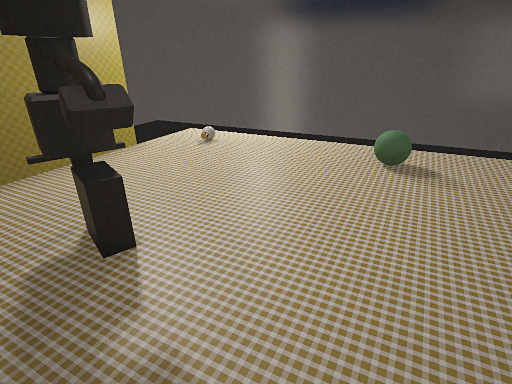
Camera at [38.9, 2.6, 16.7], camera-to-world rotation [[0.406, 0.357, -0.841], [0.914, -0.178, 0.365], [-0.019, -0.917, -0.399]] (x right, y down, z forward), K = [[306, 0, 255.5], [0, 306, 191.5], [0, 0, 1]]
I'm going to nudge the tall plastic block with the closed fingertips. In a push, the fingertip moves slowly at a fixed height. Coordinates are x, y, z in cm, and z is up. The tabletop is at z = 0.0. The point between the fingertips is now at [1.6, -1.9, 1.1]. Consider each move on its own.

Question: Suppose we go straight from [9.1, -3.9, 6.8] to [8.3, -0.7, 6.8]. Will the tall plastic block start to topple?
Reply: Yes.

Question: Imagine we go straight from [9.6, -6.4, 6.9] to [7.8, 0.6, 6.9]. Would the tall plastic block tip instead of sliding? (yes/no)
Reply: yes
